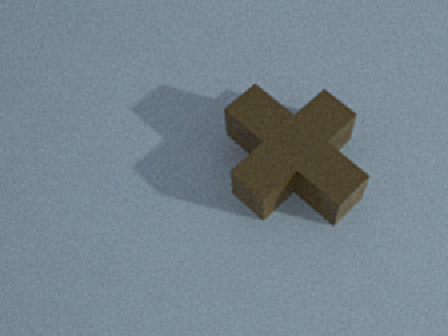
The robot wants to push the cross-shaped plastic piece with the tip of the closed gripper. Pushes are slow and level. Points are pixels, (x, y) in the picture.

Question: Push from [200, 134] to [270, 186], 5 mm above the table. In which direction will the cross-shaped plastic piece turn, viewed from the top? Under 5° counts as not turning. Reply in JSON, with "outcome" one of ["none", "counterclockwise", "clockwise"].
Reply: {"outcome": "counterclockwise"}

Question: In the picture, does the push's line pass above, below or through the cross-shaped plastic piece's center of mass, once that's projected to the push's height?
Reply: Below it

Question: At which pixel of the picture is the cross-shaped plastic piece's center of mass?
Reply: [294, 154]
